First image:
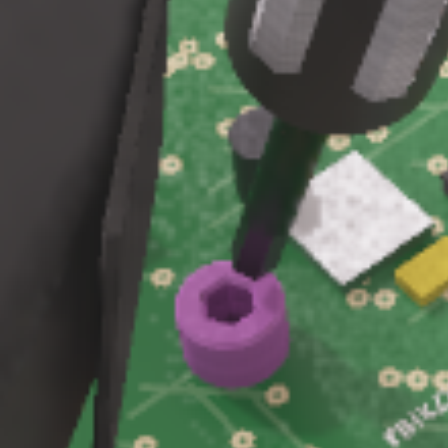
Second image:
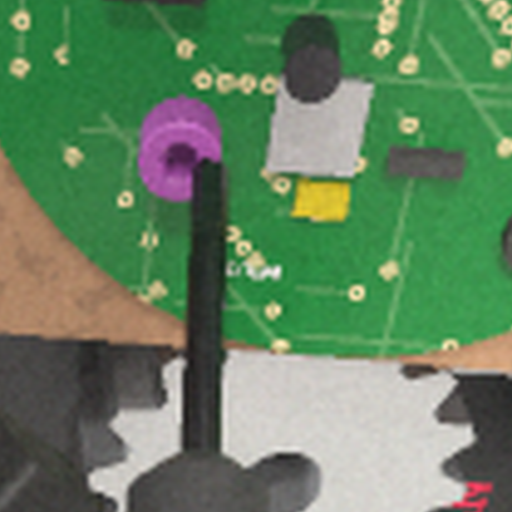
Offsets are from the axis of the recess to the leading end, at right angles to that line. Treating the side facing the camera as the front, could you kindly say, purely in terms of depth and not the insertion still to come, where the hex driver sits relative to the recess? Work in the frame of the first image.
Behind it

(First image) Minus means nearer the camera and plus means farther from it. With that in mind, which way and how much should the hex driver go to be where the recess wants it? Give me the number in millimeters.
-2.3 mm

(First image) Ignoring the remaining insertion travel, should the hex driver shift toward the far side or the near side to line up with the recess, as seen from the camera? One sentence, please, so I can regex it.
It should shift toward the near side.

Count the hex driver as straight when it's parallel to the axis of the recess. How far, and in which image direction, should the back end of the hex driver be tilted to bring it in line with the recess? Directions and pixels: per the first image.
10° to the left

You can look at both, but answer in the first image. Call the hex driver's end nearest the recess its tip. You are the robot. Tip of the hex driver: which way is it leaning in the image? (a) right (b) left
b

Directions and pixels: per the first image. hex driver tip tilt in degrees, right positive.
-10

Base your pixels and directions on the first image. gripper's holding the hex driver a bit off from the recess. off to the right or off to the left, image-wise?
to the right

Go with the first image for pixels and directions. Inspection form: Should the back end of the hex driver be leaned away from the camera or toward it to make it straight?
The back end should be leaned 18° away from the camera.
